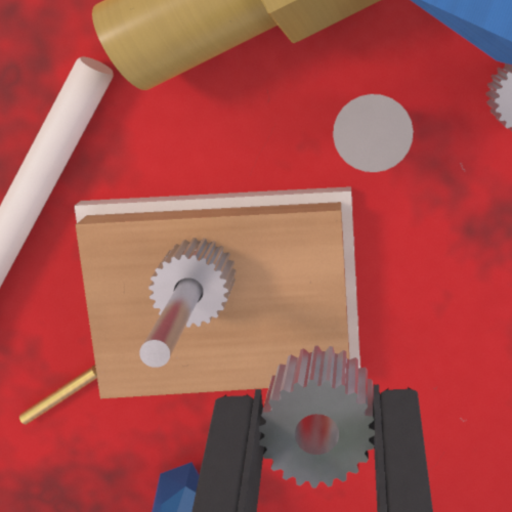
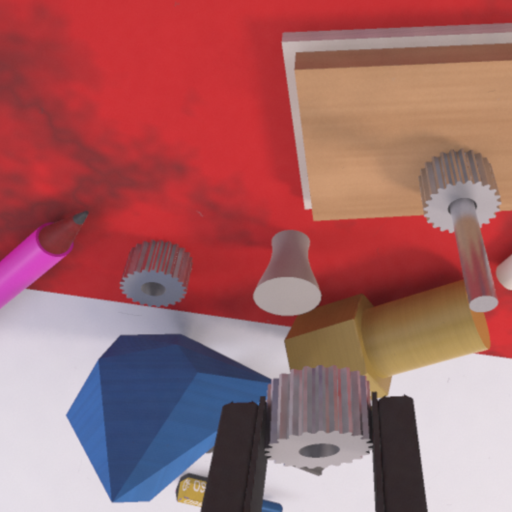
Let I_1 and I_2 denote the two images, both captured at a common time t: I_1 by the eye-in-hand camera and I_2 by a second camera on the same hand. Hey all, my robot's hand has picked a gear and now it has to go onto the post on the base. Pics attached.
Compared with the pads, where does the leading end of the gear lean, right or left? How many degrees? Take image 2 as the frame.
Left, 2 deg
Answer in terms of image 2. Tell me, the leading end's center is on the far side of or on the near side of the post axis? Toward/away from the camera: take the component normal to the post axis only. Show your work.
Image 2: leading end at [318, 387], post at [483, 304]
Image 1: leading end at [321, 395], post at [154, 353]
Let g be the gap along the axis, d the offset away from image 2's camera, and s the offset to the right in image 2
s ≈ -41.6 mm
In image 2 it looks 11.4 mm out along the axis: 0.85 g + 0.52 d + 0.08 s = 11.4
In image 1 it looks -6.1 mm out along the axis: 0.57 g - 0.67 d + 0.48 s = -6.1
Solving: g = 19.7 mm, d = -3.9 mm
Answer: Near side
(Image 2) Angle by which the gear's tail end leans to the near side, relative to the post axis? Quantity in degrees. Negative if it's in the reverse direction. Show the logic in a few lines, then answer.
If it were straight, the gear would be seen about 64° from end-on
It's seen about 67° from end-on
Its tail end leans 67 - 64 = 3° to the far side, so its leading end points to the near side
Answer: -3
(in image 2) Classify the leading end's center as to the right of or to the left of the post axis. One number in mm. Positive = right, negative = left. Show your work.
Leading end at [318, 387], post at [483, 304]
Gap along the axis ≈ 19.6 mm
Pushed straight on, it lands at [320, 312]
Its miss has a component of 163.6 px left
Scale that way ≈ 3.93 px/mm
Offset = 163.6 / 3.93 = 41.6 mm
Answer: -41.6
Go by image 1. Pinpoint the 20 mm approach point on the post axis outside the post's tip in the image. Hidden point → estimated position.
[126, 405]
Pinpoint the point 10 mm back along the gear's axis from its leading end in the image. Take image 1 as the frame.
[318, 423]
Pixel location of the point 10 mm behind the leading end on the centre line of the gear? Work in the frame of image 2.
[319, 433]
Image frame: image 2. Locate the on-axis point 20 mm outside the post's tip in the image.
[500, 379]
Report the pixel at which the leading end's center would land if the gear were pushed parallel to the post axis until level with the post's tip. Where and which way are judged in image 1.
[324, 346]
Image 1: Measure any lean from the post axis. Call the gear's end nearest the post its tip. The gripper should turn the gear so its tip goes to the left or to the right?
So the tip goes to the left.
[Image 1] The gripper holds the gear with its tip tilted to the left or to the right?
The tip is tilted to the right.
